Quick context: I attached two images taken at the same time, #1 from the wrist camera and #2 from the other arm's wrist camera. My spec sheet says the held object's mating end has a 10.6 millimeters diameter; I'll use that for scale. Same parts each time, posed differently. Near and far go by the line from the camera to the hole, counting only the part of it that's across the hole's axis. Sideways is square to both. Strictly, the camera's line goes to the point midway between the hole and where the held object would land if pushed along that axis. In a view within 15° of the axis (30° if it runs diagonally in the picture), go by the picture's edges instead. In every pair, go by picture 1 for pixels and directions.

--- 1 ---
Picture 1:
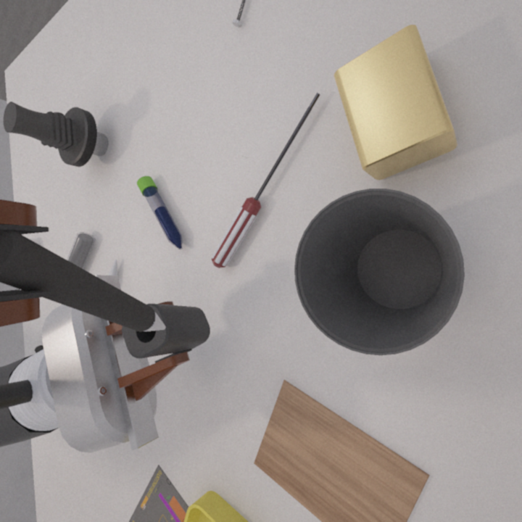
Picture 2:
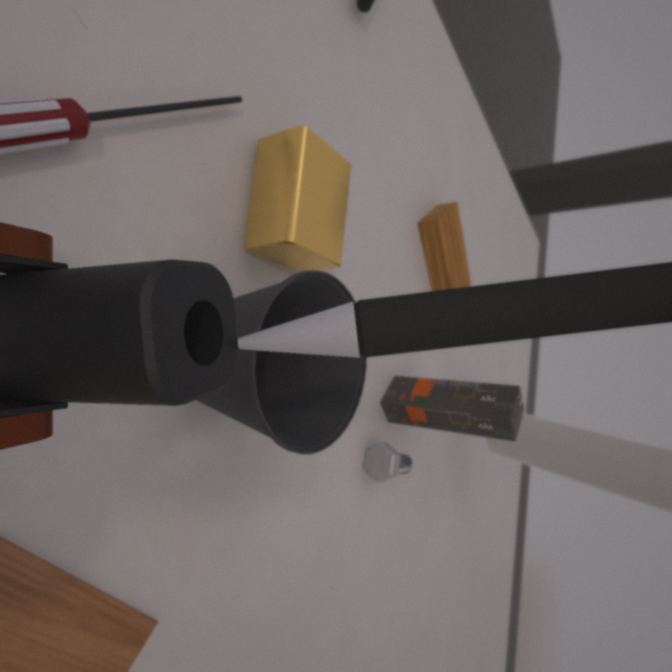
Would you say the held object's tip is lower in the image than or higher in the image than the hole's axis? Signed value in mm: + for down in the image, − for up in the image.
-1.3

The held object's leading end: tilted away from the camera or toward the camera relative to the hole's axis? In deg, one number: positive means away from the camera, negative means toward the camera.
13

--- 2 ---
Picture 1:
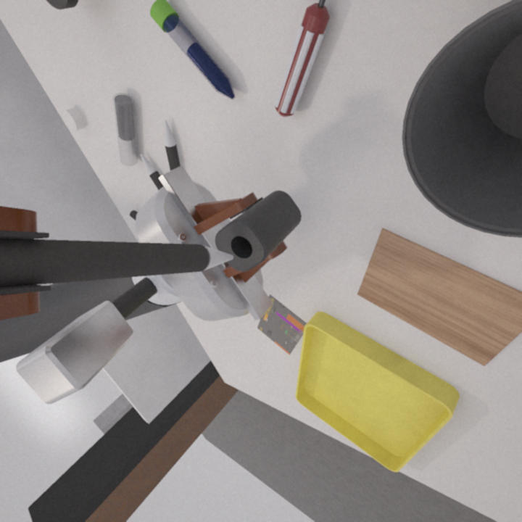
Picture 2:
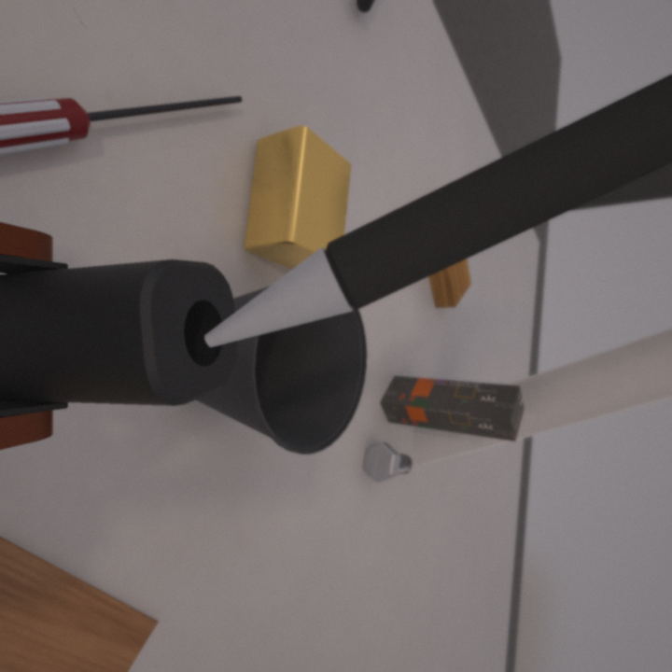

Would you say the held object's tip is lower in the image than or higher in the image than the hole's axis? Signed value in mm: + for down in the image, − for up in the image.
0.4

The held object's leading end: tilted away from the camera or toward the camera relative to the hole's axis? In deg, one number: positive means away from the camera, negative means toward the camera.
15

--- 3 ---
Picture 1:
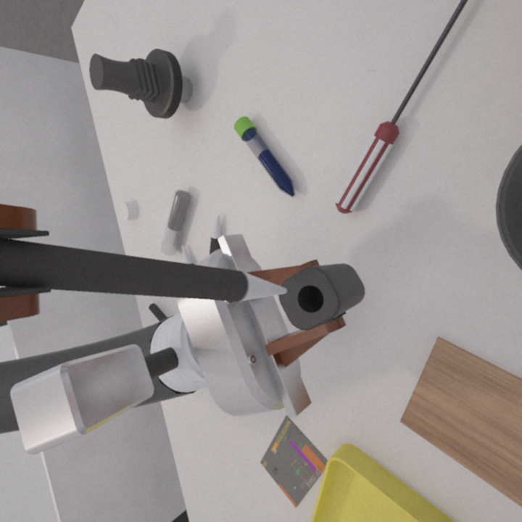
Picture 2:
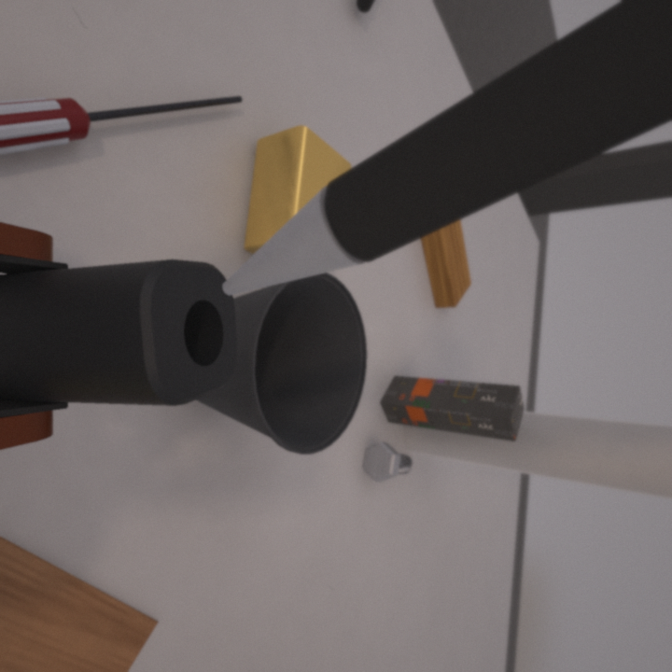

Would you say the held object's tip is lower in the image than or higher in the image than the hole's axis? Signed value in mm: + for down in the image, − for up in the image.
-5.9

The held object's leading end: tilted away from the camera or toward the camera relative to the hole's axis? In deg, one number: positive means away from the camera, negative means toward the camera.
-18

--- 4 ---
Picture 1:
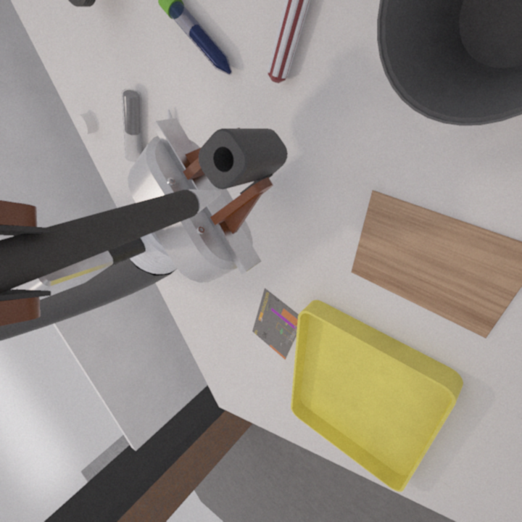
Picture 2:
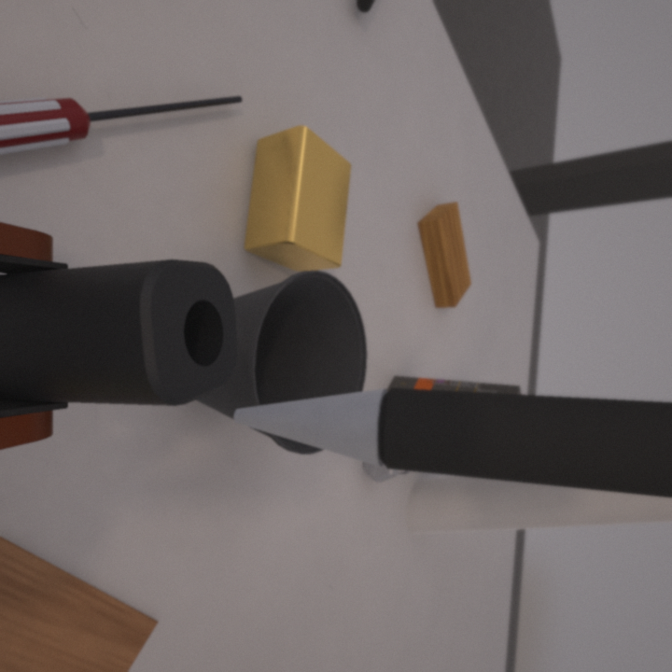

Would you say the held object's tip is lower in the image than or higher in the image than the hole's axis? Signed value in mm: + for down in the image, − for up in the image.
13.8

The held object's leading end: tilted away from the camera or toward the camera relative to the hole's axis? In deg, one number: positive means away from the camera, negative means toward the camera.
3
